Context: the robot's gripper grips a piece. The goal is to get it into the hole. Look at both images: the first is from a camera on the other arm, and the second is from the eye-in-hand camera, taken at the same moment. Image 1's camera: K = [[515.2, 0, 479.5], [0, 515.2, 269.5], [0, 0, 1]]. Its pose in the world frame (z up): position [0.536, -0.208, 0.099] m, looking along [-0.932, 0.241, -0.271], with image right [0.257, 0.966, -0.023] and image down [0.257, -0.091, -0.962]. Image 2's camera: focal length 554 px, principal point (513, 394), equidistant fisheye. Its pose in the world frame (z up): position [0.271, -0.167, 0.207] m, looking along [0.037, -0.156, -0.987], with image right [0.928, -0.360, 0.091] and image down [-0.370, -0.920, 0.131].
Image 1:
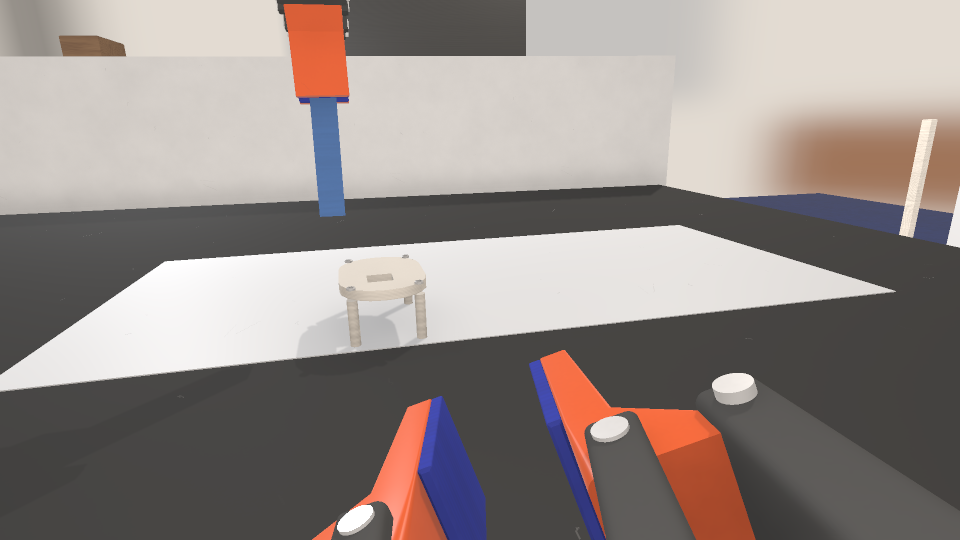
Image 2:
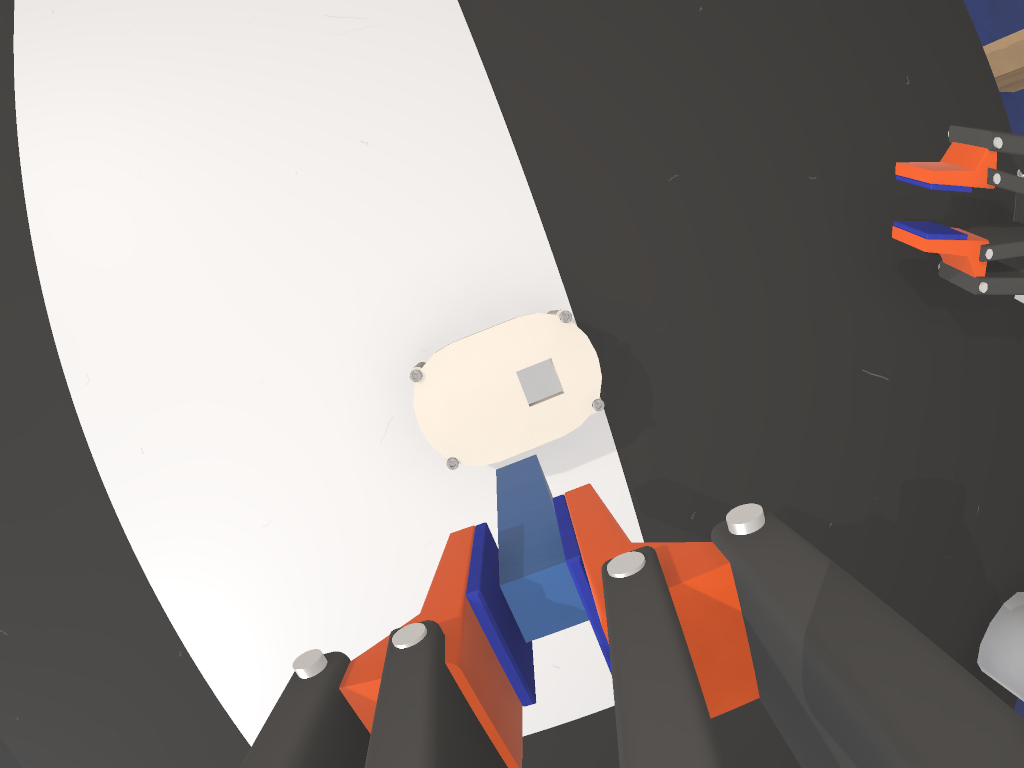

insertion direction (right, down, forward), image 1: [0.02, 0.96, 0.27]
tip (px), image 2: (523, 481)

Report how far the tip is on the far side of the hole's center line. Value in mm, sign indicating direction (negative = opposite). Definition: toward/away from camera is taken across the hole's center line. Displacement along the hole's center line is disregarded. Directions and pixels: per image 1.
17
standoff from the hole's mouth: 30 mm
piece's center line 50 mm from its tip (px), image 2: (538, 553)
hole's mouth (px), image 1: (379, 277)
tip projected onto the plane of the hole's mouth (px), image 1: (338, 272)
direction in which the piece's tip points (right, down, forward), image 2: [-0.04, -0.13, 0.99]
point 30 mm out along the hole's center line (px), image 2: (555, 394)

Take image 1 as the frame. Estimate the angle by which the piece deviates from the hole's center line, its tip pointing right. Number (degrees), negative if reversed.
-1

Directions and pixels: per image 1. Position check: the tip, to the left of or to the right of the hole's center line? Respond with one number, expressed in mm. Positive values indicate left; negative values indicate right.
20

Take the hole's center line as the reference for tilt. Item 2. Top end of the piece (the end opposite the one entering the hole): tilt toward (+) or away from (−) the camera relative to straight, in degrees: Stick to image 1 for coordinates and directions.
-3°

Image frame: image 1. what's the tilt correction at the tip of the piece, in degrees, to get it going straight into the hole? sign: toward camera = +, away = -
-3°
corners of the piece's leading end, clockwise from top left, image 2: (496, 469), (536, 454), (551, 492), (511, 507)
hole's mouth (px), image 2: (540, 382)
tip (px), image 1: (332, 214)
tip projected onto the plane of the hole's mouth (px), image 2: (513, 455)
